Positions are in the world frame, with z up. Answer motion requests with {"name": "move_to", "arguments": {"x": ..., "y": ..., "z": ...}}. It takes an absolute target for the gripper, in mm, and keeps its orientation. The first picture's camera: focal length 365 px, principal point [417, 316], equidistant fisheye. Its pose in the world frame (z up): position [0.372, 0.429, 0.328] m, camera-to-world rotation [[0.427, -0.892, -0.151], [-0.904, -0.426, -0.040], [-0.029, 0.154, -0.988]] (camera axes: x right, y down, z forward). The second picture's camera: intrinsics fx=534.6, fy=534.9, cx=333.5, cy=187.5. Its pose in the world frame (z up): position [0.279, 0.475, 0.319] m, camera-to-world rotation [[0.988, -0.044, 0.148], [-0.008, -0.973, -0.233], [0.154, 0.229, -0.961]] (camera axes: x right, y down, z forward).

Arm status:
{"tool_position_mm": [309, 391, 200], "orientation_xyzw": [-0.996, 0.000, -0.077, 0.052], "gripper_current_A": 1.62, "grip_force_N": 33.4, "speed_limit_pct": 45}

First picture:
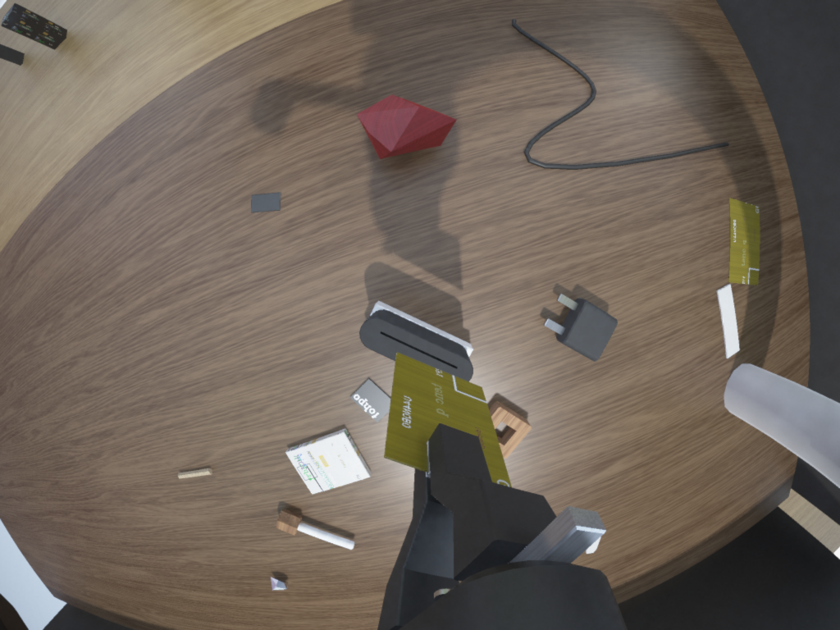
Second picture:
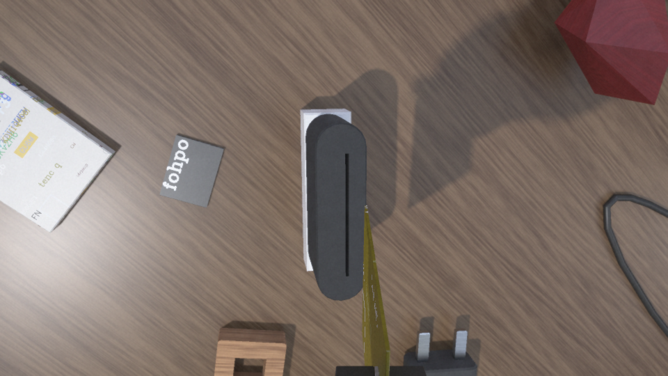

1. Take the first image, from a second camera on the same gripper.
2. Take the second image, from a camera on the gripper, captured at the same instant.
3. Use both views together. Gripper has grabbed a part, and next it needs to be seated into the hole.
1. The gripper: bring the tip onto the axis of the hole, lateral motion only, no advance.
{"name": "move_to", "arguments": {"x": 308, "y": 404, "z": 200}}
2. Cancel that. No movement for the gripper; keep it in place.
{"name": "move_to", "arguments": {"x": 309, "y": 391, "z": 200}}
